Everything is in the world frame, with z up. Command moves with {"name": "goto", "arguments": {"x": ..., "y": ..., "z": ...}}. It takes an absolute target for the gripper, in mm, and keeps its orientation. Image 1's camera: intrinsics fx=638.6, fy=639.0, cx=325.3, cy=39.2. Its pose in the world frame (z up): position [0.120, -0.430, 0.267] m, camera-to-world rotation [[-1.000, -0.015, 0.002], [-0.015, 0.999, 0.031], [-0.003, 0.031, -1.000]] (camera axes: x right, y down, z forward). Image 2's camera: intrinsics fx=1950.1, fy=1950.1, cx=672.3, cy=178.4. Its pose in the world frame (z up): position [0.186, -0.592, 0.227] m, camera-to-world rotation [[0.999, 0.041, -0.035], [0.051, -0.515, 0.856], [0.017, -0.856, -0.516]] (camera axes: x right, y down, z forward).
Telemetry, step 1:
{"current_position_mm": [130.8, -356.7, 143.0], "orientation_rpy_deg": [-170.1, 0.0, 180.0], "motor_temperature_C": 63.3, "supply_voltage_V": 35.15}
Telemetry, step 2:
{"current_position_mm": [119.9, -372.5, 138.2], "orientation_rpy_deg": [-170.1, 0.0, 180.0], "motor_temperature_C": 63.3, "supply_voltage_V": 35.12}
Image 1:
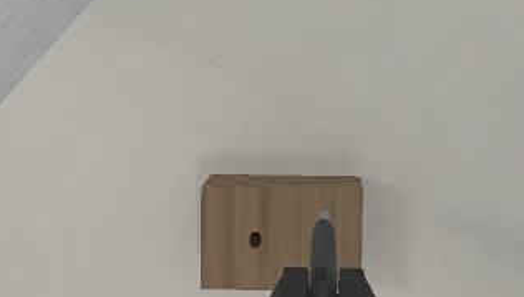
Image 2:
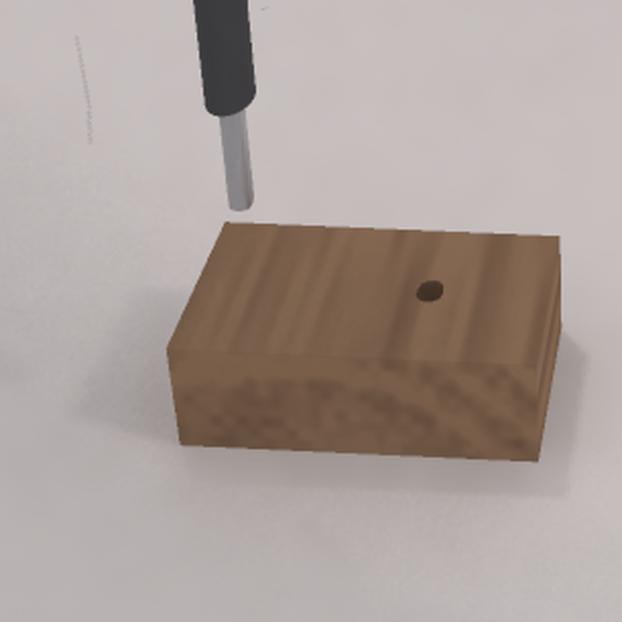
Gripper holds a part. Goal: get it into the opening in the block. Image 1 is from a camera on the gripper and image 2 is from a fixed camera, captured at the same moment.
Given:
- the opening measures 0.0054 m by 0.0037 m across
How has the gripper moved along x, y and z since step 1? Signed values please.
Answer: [-10.9, -15.8, -4.8]
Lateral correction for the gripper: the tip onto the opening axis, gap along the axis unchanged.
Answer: {"name": "goto", "arguments": {"x": 141.7, "y": -358.0, "z": 138.2}}
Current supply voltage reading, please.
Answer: 35.12 V
